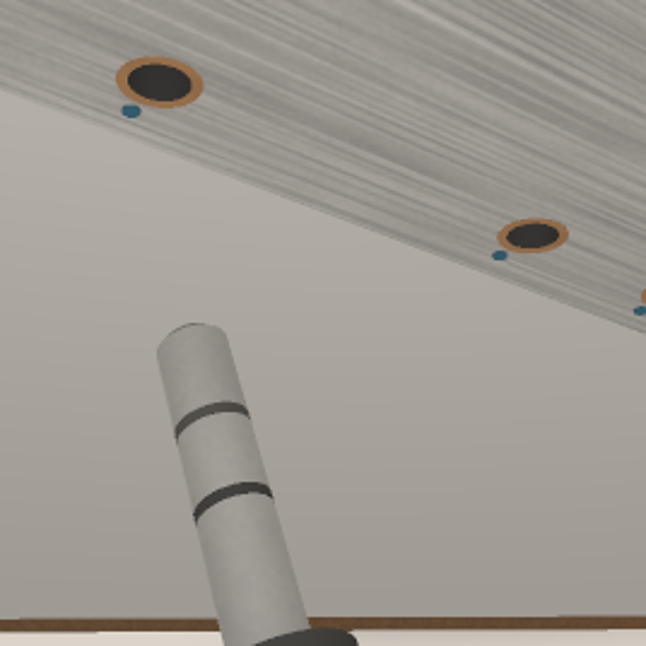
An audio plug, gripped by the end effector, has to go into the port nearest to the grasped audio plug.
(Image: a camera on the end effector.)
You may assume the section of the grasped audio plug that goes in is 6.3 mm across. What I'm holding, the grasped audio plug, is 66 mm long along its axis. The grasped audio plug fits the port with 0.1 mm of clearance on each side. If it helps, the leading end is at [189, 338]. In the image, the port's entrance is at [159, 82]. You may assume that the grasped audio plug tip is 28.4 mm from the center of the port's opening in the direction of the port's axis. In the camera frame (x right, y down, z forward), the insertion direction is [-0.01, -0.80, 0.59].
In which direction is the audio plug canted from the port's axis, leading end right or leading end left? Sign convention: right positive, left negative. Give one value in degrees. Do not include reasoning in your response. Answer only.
-16

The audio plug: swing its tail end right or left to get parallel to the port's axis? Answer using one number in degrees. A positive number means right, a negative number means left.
-16

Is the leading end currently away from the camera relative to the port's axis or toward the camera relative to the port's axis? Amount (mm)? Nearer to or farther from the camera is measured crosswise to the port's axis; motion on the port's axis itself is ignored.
1 mm toward

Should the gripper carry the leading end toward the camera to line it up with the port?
no

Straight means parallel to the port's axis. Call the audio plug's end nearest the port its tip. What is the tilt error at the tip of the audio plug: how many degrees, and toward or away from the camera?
13° away from the camera

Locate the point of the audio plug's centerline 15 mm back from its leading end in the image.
[228, 488]

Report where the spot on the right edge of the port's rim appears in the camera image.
[192, 86]

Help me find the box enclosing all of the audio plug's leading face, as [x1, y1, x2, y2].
[165, 322, 214, 354]

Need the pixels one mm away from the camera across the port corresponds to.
5.6

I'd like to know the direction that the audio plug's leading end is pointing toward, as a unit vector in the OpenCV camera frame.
[-0.32, -0.66, 0.68]

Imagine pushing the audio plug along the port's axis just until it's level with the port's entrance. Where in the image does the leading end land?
[215, 81]

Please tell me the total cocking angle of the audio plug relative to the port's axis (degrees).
21

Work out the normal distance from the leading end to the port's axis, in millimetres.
6
